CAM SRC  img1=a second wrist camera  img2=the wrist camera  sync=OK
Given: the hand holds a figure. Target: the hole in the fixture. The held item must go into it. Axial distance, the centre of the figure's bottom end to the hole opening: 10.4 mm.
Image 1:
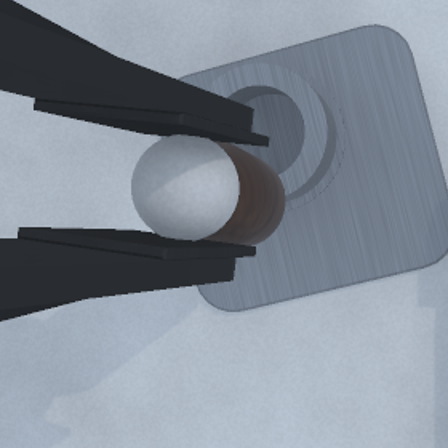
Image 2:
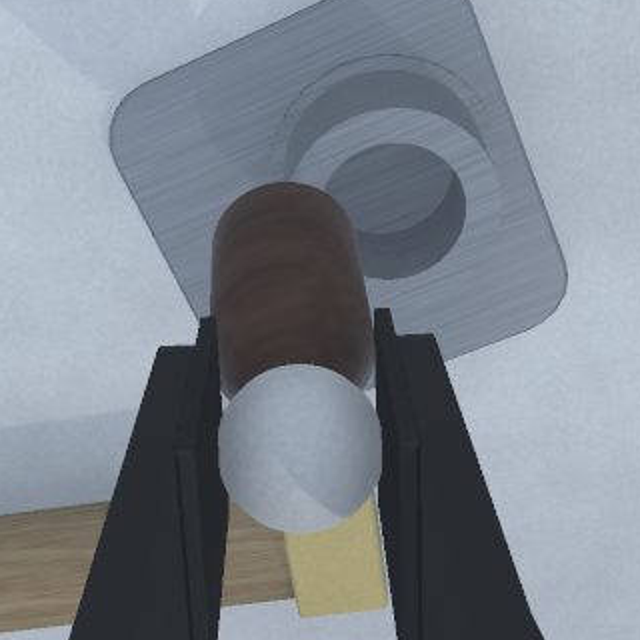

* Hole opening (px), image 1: (258, 132)
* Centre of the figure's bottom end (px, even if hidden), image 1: (239, 200)
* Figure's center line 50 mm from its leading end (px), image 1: (184, 187)
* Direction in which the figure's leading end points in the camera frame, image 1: [0.16, 0.07, 0.98]
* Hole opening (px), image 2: (391, 213)
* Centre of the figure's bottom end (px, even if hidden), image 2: (283, 248)
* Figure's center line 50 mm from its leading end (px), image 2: (300, 450)
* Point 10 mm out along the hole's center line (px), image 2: (397, 241)
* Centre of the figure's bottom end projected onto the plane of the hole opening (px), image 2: (283, 218)
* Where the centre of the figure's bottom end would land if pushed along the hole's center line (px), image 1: (249, 201)

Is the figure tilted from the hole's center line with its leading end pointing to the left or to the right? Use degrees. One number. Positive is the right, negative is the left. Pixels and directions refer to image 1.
-1

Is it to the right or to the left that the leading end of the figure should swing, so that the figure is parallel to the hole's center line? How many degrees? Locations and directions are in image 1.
Right, 1°

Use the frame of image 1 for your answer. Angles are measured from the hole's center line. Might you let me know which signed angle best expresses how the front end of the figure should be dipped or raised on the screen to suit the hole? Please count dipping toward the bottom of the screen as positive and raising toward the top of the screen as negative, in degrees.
-2°

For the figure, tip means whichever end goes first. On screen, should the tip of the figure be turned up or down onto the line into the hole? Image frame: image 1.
up

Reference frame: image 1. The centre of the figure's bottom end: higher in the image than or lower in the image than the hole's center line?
Lower

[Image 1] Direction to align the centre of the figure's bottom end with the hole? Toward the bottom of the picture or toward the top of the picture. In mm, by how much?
Up, 15.3 mm
